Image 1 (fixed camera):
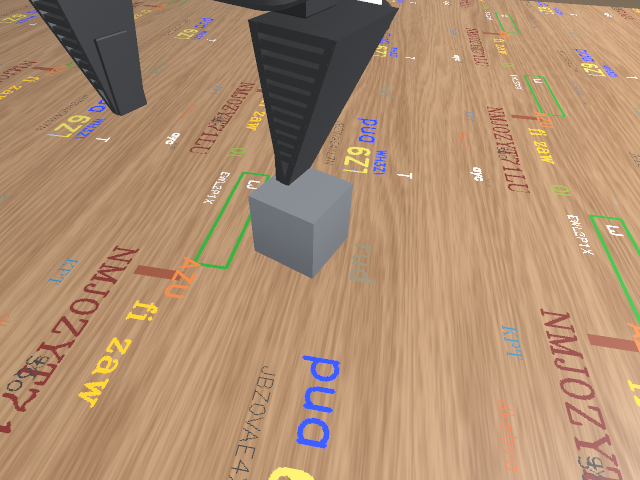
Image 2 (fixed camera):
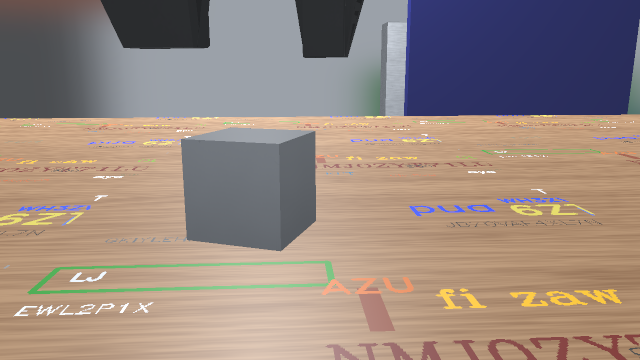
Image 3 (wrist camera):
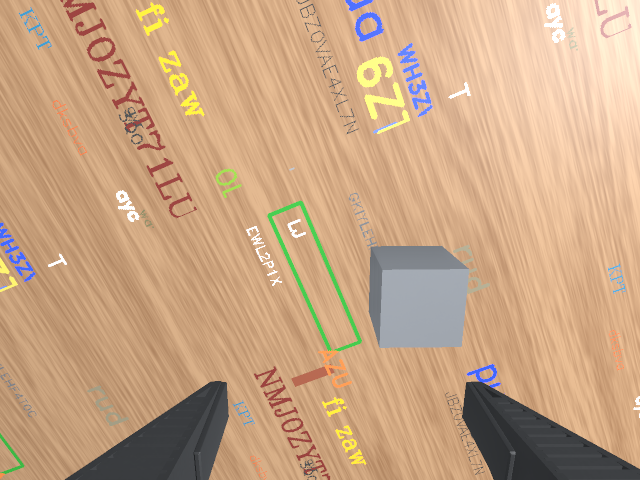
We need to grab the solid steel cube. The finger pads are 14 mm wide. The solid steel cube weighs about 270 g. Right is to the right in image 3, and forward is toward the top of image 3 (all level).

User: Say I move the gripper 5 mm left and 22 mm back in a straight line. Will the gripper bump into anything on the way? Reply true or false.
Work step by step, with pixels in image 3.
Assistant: Path of the gripper's tip: (346, 399) to (331, 453)
Height above the table: 57 mm to 57 mm
Nothing is in the way.
Answer: false
